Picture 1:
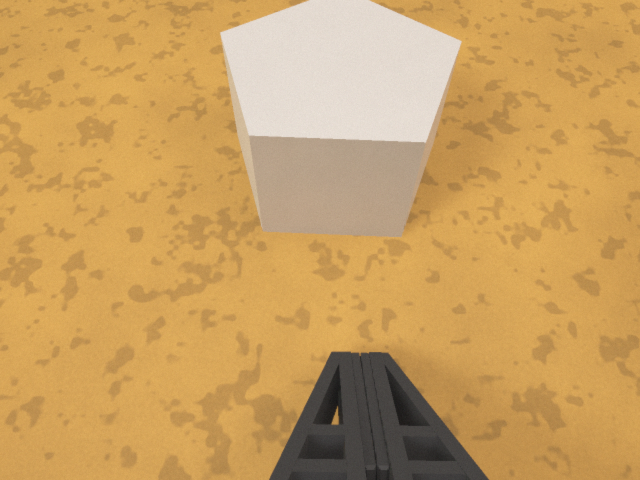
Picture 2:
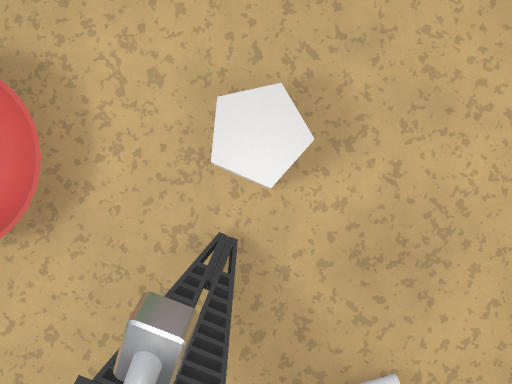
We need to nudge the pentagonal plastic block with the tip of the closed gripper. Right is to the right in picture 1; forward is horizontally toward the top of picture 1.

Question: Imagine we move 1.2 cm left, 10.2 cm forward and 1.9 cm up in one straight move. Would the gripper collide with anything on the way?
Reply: Yes.
